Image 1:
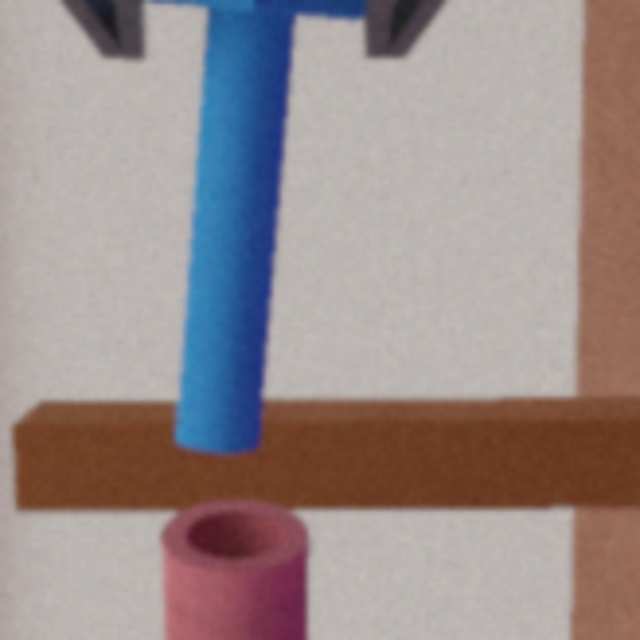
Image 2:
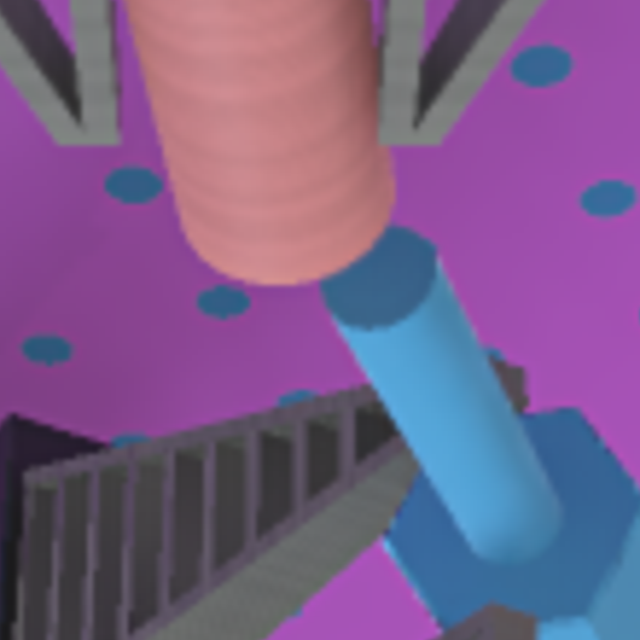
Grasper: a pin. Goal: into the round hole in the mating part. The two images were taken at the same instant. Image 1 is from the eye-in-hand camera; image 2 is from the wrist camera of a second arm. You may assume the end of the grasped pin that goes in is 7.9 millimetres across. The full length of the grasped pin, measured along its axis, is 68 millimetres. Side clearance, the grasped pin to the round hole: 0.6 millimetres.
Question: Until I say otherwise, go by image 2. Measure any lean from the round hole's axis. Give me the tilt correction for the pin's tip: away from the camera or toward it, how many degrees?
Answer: Away from the camera, 4°
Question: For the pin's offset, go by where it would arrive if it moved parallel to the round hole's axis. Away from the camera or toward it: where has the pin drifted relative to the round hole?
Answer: Toward it
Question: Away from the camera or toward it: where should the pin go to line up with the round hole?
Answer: Away from it
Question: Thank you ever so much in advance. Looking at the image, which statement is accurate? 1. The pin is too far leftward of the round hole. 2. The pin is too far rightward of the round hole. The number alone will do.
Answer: 2
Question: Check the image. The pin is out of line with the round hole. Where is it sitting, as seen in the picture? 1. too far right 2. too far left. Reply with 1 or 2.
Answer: 1
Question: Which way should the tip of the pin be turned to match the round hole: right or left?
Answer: Right
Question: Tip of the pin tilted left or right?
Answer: Left
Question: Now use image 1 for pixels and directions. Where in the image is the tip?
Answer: [217, 441]
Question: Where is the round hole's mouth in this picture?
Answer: [234, 534]
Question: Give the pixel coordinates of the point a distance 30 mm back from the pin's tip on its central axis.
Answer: [243, 115]
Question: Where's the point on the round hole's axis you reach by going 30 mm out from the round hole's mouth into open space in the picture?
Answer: [230, 222]
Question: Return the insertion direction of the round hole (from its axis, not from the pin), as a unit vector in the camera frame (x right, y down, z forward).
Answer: [0.00, 0.90, 0.44]
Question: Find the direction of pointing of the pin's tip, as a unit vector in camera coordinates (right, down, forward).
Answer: [-0.09, 0.96, 0.25]
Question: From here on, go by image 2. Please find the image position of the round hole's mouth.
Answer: [286, 196]
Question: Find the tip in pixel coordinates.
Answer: [378, 277]
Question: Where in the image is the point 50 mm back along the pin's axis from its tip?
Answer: [543, 575]
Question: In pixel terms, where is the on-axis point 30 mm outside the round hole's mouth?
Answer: [336, 448]
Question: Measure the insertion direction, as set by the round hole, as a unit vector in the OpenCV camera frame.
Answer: [-0.13, -0.45, -0.88]
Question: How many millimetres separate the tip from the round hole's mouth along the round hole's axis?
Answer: 7 mm
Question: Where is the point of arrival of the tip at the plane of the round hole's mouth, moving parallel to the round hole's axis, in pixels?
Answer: [368, 210]
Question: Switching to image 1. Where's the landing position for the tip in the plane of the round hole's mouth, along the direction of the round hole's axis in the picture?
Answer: [218, 508]
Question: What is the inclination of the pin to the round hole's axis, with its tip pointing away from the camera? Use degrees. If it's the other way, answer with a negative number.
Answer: -11
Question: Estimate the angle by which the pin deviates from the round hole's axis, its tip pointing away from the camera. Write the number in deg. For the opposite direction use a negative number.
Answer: -11
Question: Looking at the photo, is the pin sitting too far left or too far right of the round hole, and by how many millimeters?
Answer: Too far left, 1 mm
